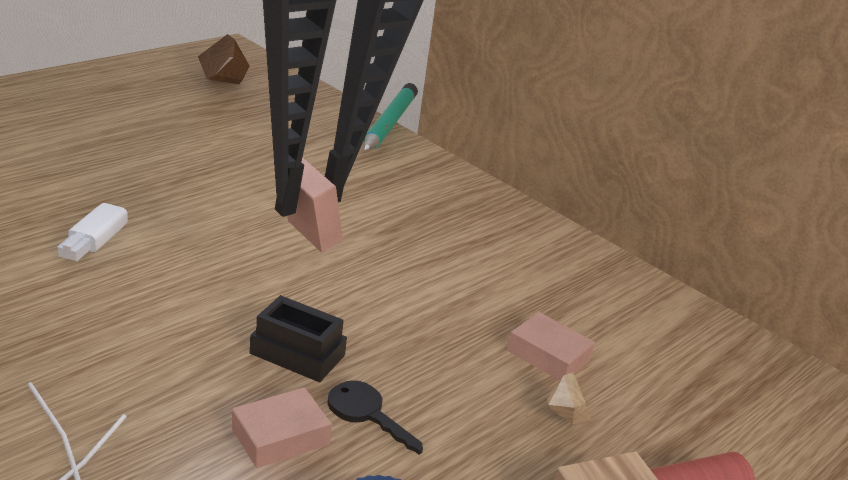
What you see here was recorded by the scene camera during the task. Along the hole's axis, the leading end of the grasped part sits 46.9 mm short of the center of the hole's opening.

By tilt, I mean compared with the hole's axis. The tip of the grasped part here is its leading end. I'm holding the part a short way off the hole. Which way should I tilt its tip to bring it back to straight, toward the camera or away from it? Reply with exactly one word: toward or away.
toward
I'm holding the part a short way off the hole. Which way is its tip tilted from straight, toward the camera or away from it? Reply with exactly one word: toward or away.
away
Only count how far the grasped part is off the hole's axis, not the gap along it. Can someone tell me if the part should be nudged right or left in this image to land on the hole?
It should be nudged left.
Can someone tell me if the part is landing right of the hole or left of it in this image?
It's landing right of it.
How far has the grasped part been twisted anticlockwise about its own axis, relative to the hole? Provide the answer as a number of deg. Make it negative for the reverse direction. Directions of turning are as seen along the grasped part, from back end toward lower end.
-24
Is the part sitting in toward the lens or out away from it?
out
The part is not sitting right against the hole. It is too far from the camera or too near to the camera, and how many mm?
Too far from the camera, by 7.5 mm.
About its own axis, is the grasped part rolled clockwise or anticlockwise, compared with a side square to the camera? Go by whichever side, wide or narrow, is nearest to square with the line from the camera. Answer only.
anticlockwise
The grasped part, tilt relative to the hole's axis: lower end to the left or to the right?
right
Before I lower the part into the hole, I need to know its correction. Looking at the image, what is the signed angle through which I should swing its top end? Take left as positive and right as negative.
-10°
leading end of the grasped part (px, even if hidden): (315, 231)
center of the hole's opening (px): (300, 317)
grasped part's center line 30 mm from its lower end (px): (308, 187)
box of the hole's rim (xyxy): [268, 301, 332, 334]
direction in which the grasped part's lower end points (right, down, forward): [0.03, 0.67, 0.74]
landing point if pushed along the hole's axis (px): (308, 309)
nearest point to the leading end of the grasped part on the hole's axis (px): (306, 238)
